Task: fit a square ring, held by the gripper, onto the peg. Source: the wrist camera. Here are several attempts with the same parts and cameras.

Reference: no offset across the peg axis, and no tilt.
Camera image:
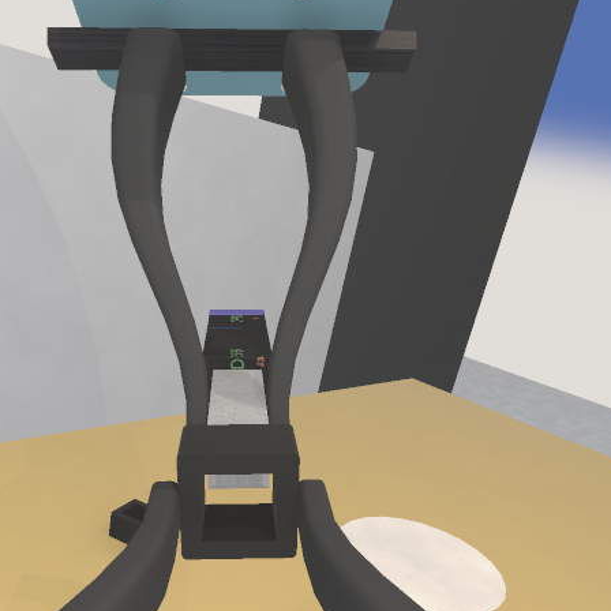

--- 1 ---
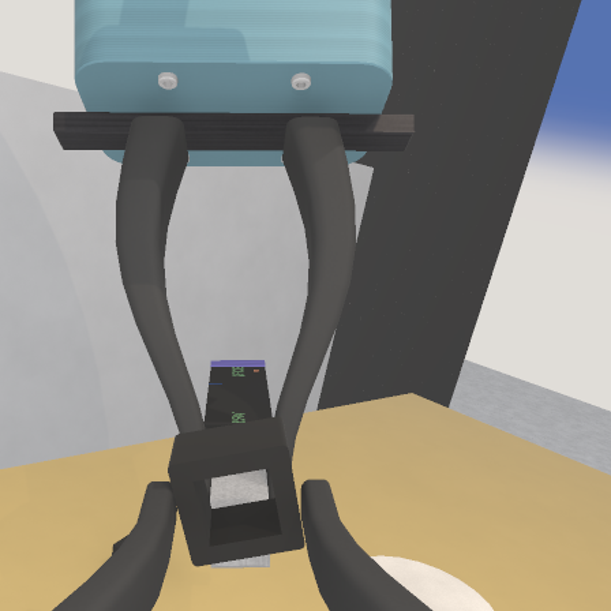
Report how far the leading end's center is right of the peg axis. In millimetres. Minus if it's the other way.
-0.3
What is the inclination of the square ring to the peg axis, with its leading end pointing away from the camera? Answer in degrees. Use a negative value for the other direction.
0.0
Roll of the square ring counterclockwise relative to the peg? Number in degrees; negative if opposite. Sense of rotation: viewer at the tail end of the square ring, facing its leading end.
10.2
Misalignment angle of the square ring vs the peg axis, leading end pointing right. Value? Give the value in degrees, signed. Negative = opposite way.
0.0
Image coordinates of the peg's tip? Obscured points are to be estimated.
(240, 546)

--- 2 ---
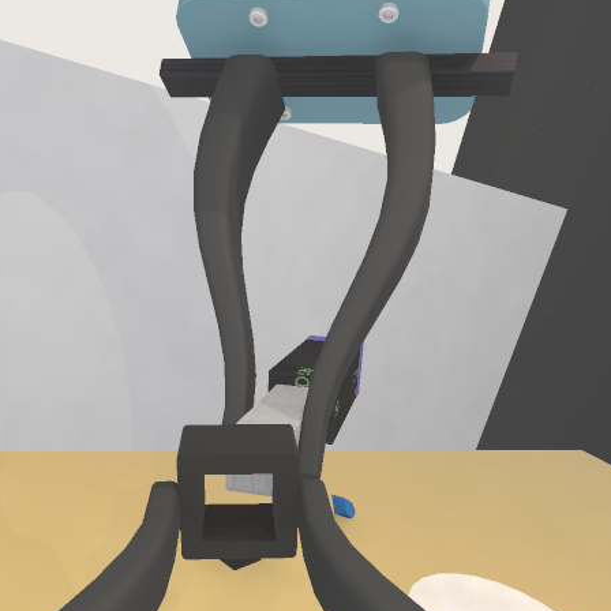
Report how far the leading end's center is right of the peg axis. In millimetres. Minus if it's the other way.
-2.5
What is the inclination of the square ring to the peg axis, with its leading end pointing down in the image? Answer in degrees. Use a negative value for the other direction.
-4.6
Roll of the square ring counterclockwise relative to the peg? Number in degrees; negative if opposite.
1.6
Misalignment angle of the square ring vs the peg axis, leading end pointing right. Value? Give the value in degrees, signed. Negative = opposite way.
-16.9
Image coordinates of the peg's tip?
(253, 468)

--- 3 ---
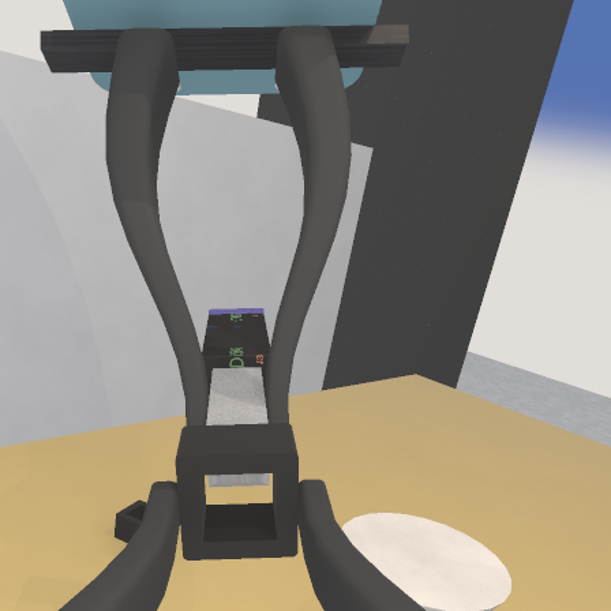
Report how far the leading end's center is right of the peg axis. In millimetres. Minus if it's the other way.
0.0
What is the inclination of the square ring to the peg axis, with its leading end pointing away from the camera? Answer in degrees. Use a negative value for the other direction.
0.0
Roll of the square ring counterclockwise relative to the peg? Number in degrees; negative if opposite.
0.0
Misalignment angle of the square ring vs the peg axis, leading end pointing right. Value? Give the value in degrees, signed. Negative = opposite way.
0.1
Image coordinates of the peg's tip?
(238, 462)

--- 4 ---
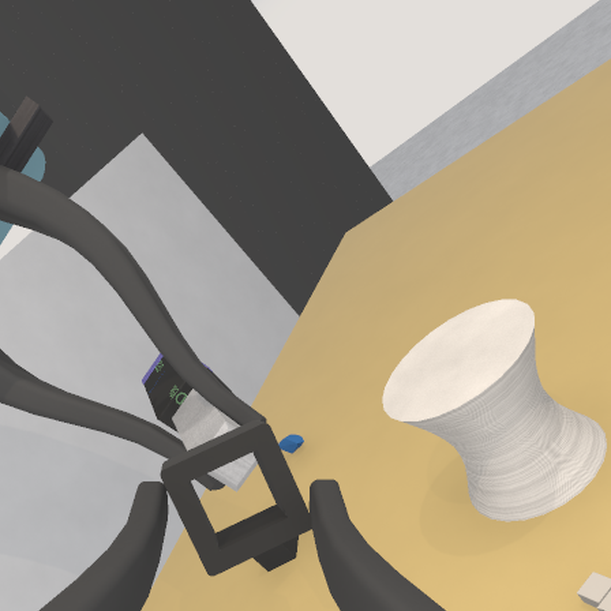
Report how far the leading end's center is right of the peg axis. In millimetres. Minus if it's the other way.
-5.9
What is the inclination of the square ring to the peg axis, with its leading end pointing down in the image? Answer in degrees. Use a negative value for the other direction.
12.4
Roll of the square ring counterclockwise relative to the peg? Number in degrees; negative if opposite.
-30.7
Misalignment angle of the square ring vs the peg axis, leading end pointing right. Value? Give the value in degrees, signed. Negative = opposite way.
6.6
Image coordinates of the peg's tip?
(232, 459)

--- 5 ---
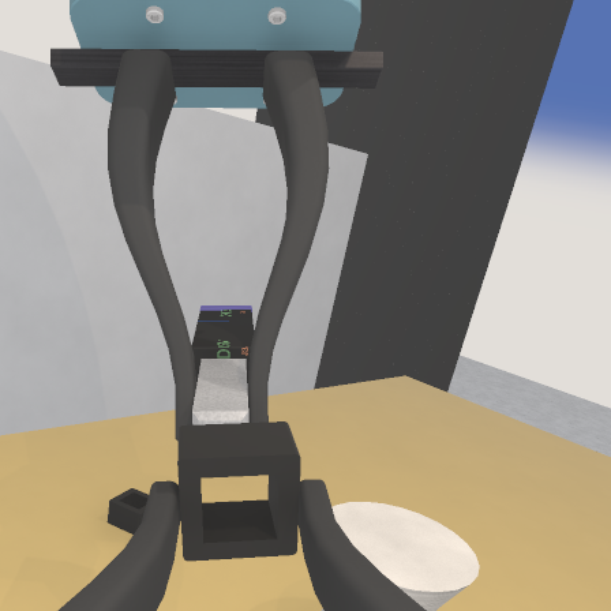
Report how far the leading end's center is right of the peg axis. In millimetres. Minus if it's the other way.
3.7
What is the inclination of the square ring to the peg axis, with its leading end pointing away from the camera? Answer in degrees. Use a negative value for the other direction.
-2.6
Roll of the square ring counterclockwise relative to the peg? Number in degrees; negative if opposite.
0.0
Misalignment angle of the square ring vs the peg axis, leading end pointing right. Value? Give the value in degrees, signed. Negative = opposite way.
-4.3
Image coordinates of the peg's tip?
(220, 440)

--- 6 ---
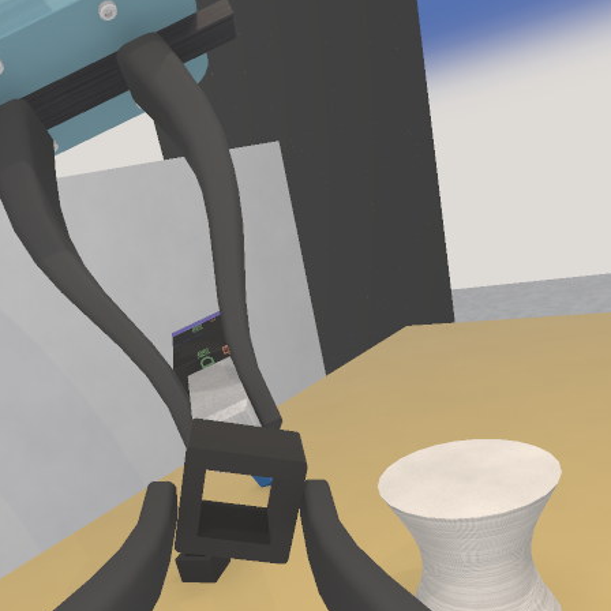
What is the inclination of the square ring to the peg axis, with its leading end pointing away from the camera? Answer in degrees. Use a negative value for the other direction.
-2.6
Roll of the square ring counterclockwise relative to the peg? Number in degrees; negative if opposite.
-32.5
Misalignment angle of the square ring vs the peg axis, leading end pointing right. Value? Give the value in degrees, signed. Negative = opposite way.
6.2
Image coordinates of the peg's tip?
(233, 439)
